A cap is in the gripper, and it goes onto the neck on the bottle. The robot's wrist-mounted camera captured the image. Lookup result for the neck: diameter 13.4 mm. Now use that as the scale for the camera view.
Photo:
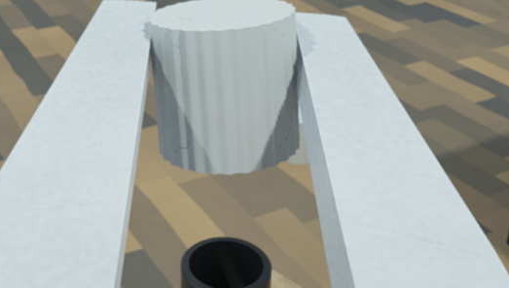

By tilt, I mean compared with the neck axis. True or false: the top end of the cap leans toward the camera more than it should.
False

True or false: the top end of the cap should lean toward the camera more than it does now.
True

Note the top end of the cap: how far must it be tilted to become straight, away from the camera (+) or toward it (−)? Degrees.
-7.0°

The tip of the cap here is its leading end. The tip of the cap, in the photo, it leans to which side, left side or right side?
right

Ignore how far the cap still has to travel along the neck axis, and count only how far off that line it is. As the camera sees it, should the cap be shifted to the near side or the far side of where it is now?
the near side
